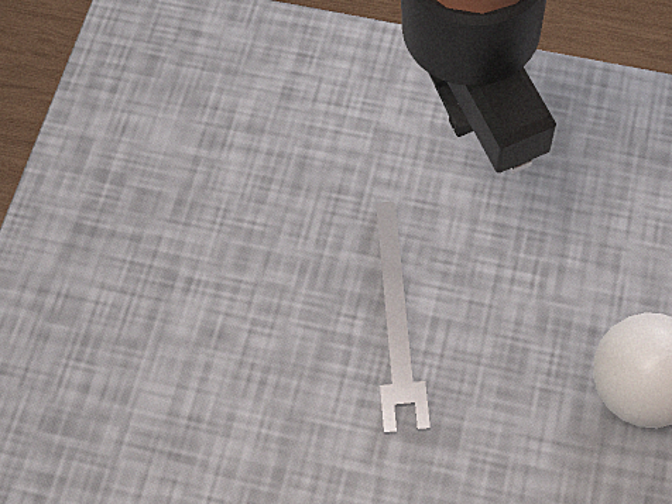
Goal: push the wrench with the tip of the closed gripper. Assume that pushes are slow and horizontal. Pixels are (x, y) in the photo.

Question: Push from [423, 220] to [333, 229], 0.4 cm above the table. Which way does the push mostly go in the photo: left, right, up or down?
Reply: left

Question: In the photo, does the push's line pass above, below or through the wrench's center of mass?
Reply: Above it

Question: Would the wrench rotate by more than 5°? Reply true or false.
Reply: true
